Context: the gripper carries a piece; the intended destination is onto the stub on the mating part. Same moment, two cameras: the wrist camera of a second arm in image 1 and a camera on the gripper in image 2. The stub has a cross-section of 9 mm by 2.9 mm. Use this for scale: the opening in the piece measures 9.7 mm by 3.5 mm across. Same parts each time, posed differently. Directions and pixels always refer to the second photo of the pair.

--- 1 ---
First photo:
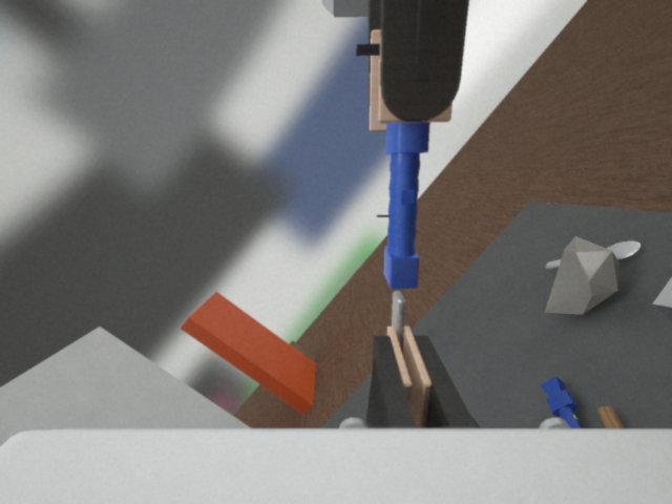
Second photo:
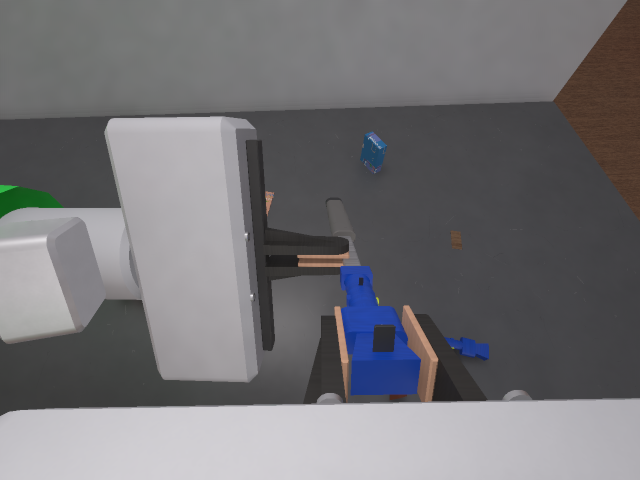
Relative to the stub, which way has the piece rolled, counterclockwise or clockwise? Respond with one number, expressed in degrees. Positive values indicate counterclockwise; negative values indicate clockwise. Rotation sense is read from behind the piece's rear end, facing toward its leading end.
0
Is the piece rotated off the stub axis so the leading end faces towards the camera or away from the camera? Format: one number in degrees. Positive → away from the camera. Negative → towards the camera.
0
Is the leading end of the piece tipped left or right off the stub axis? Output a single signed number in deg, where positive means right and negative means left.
0
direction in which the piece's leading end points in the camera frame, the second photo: [-0.01, -0.34, 0.94]

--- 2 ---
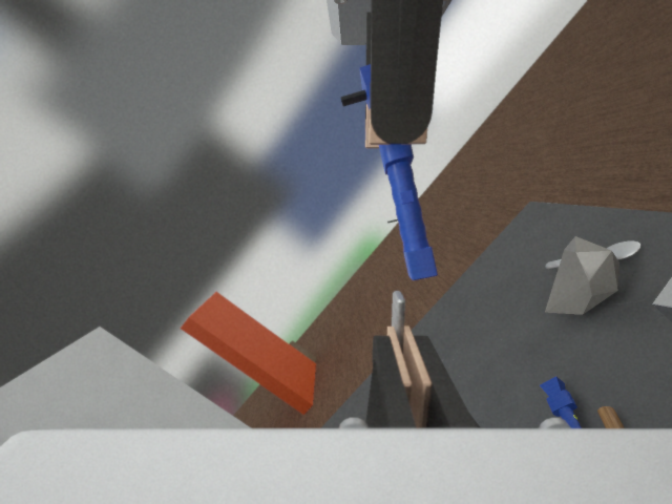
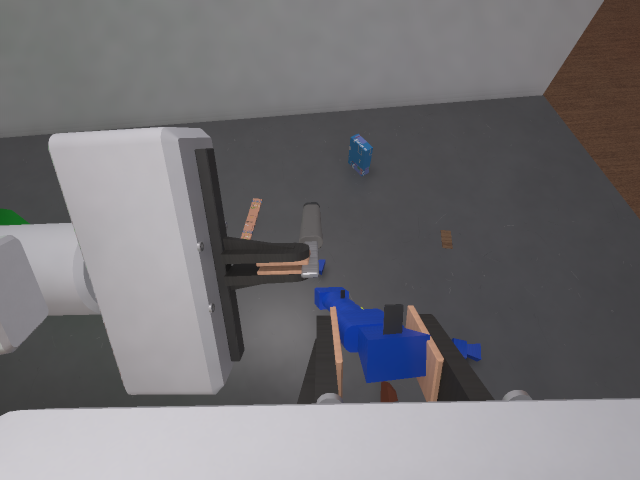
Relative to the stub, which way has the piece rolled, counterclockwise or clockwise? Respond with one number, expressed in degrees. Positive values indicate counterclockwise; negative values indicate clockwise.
-6
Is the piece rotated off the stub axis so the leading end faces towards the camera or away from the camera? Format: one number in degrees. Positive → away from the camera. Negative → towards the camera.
+12
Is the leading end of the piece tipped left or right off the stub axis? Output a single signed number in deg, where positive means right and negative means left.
-14
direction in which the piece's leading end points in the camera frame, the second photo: [-0.25, -0.10, 0.96]
